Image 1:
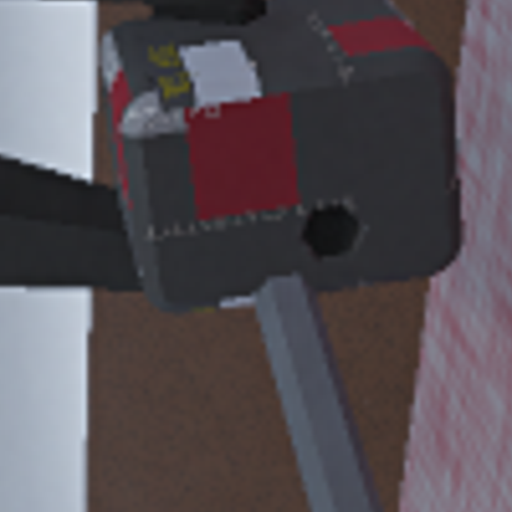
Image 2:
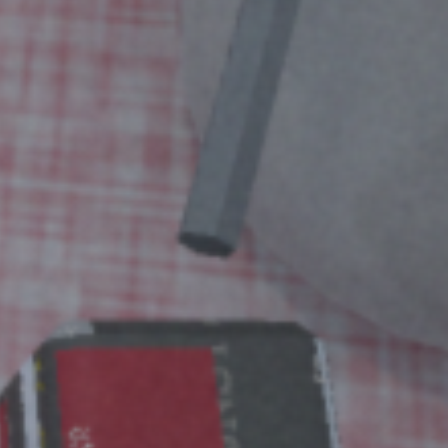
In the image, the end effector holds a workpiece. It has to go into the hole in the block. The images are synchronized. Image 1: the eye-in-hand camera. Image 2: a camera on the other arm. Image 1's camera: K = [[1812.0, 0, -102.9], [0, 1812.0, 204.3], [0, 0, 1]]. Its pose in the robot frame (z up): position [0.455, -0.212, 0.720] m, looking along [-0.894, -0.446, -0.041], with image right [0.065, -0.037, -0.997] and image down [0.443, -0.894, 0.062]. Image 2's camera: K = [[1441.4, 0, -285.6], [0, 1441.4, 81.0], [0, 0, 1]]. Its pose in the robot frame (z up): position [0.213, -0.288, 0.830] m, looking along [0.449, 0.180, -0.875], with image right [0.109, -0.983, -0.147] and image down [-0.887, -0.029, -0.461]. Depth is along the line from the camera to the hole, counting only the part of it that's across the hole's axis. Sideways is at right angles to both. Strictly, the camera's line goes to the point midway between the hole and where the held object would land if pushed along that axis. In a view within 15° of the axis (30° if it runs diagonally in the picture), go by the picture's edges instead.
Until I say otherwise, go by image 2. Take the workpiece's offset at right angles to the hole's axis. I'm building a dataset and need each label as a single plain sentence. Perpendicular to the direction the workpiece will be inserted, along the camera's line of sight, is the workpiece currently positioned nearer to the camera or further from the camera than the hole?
It is positioned nearer to the camera.

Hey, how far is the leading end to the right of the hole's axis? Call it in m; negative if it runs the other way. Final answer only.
0.0037

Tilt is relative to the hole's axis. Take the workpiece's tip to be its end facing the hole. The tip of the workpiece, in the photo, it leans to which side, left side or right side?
left

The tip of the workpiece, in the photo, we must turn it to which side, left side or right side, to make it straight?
right
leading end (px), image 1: x=284, y=295
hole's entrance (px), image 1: x=332, y=233
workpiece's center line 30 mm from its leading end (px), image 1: x=344, y=502
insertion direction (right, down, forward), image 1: [0.01, -0.37, 0.93]
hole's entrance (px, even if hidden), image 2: x=186, y=364
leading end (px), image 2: x=205, y=245
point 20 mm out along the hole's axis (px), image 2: x=167, y=201
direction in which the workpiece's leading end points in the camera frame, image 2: [-0.36, 0.86, -0.36]
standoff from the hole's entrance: 0.0120 m
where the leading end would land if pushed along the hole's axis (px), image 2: x=218, y=348
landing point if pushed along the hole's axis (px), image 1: x=265, y=253
